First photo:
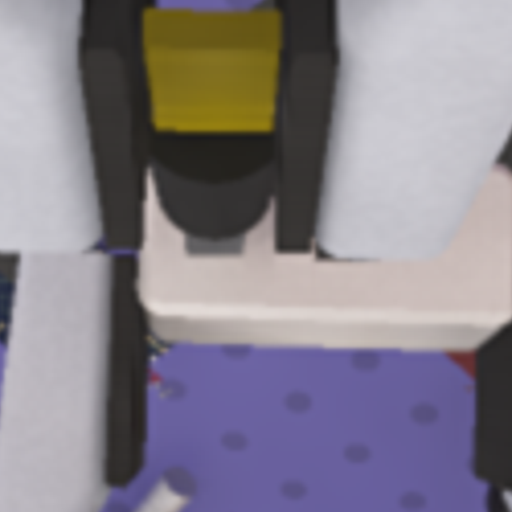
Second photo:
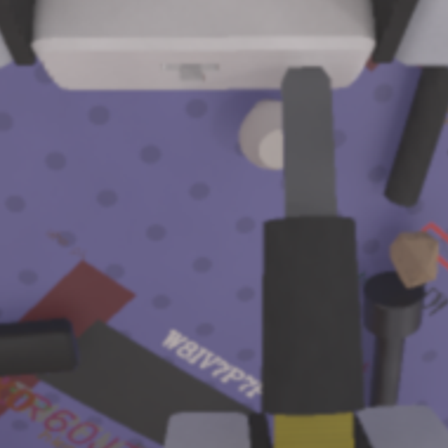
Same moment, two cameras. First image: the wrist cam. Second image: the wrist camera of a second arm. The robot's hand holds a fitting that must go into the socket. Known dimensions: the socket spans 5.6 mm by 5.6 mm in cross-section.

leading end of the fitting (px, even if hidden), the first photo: (215, 232)
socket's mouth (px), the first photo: (348, 229)
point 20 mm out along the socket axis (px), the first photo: (372, 168)
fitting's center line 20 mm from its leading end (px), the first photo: (214, 170)
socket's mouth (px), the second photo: (191, 73)
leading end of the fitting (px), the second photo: (303, 71)
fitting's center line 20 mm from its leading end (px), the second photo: (310, 269)
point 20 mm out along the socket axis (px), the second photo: (190, 270)
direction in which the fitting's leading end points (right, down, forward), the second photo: [0.00, -0.94, 0.34]
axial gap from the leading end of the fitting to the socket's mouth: 0 mm
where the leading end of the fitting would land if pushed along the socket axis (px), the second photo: (303, 70)
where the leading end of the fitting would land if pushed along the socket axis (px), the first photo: (215, 232)
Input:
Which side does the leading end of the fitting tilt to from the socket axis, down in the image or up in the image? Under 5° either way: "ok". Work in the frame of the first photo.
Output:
ok
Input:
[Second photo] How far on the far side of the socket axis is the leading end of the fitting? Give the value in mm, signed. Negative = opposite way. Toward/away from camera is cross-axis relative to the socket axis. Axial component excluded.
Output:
0
